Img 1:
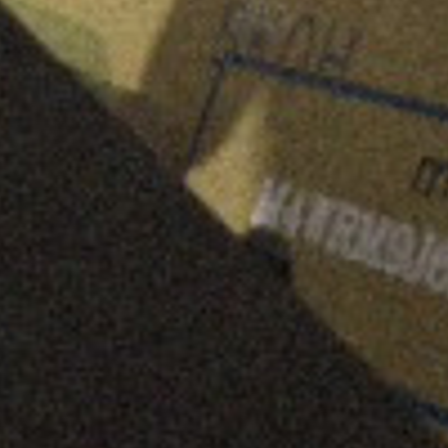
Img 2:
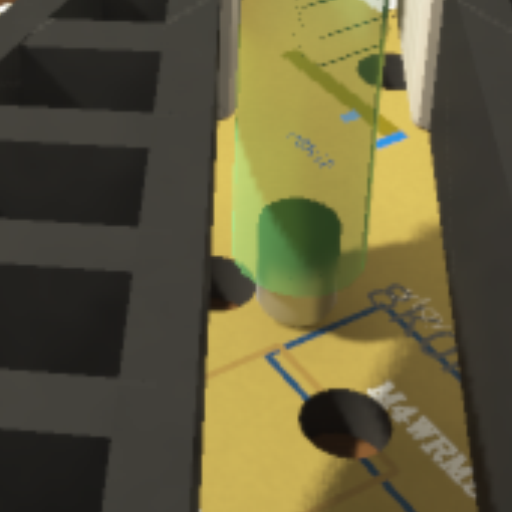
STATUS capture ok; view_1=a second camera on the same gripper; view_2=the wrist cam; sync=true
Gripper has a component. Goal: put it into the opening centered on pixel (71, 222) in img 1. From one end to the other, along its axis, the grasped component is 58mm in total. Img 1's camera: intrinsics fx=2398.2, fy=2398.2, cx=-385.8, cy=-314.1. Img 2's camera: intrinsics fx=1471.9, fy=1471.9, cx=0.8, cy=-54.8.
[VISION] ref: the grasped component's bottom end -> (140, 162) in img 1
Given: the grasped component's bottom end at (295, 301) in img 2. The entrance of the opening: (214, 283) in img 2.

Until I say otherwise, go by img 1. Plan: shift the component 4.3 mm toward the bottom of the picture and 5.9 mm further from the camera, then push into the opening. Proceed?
Yes. It's already straight, so go ahead.
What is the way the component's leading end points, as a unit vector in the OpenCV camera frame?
[0.89, 0.38, 0.24]
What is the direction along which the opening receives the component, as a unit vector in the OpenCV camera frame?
[0.89, 0.38, 0.24]
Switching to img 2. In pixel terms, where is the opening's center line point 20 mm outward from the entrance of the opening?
(219, 97)
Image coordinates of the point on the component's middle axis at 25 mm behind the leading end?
(309, 60)
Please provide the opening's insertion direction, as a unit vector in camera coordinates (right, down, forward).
[0.05, 0.87, 0.48]
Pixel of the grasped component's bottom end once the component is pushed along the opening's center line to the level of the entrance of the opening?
(294, 306)
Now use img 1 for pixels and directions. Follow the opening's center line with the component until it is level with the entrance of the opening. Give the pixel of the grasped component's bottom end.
(149, 166)
